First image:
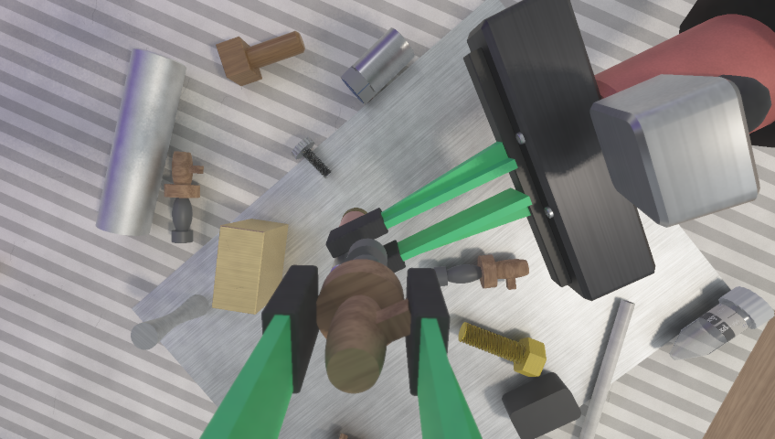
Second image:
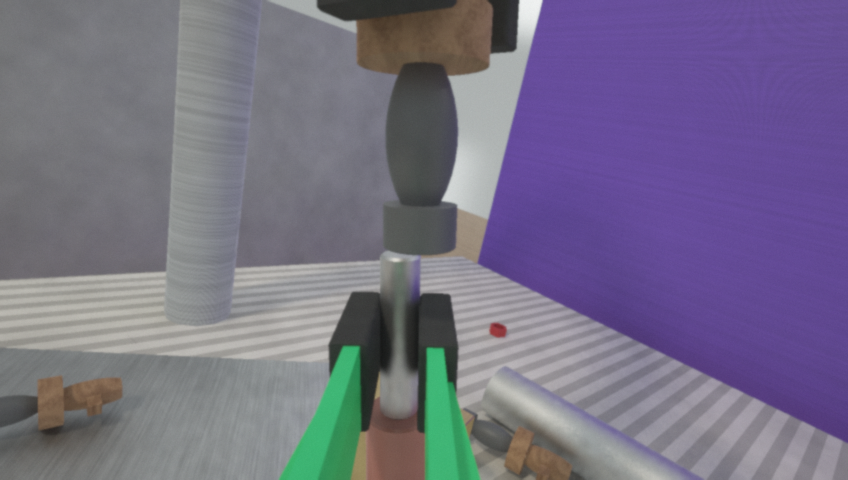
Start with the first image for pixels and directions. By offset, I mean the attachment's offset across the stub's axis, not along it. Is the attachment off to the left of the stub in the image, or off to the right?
It's off to the right.
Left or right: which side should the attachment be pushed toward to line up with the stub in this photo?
left
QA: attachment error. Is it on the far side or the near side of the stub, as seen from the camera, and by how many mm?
Near side, 12.3 mm
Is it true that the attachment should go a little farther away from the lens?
Yes
